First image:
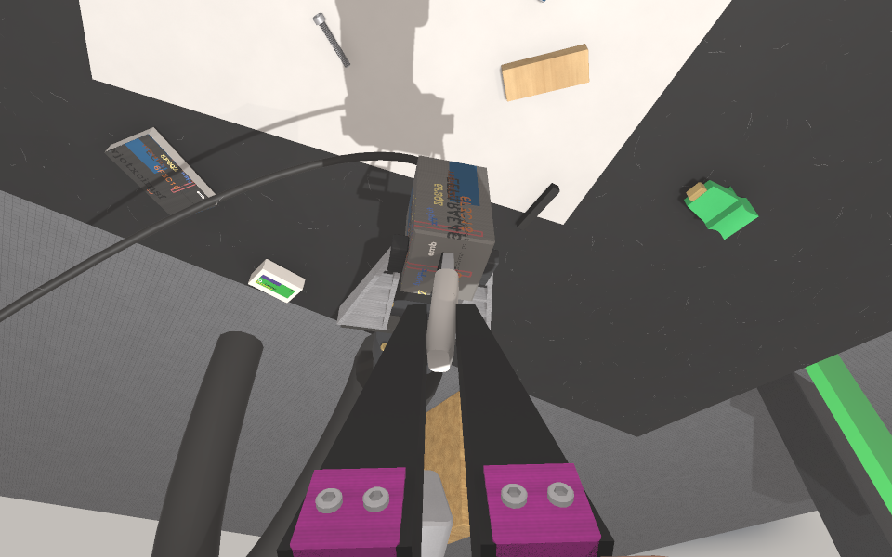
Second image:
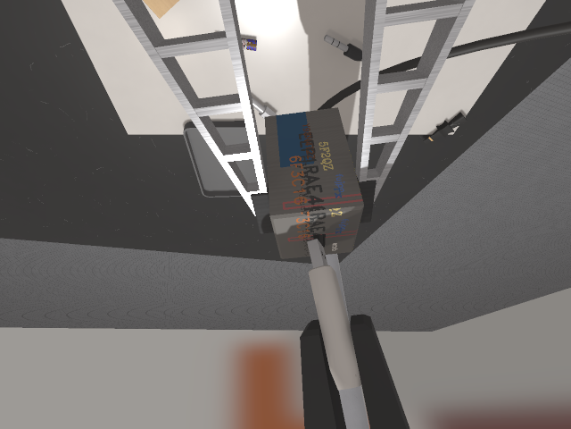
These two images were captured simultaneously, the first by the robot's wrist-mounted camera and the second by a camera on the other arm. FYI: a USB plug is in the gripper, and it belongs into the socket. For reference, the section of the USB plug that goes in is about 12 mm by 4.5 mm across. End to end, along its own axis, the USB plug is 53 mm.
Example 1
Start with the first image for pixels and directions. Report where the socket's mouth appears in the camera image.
(444, 263)
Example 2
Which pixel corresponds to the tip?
(449, 263)
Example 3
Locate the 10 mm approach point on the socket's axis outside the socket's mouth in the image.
(444, 279)
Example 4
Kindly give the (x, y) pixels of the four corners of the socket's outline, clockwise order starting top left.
(442, 251), (453, 253), (447, 273), (436, 272)
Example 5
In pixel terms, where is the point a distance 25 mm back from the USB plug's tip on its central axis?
(444, 304)
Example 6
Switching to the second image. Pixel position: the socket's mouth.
(319, 241)
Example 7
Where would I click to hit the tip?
(315, 244)
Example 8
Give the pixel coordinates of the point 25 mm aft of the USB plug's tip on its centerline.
(330, 303)
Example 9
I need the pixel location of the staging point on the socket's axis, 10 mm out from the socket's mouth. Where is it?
(322, 263)
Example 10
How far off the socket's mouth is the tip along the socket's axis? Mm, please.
0.8 mm
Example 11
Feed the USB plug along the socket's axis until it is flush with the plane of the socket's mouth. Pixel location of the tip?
(315, 242)
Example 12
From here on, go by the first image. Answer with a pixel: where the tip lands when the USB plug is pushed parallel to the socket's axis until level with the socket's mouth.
(449, 262)
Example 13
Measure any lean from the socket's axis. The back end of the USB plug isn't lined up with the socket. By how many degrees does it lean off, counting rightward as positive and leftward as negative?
-5°
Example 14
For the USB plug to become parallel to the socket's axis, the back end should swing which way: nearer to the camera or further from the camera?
further
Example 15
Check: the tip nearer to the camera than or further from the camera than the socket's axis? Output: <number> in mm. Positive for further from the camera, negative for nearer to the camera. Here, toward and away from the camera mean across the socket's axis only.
-0.4
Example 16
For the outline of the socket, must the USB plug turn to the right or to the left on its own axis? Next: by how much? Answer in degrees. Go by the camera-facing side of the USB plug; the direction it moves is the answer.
15° right
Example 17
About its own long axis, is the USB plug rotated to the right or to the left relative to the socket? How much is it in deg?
15° left
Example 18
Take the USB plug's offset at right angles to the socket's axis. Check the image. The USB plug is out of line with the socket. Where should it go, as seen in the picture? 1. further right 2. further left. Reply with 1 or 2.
2
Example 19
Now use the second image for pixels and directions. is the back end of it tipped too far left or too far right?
right
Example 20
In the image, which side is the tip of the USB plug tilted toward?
Left
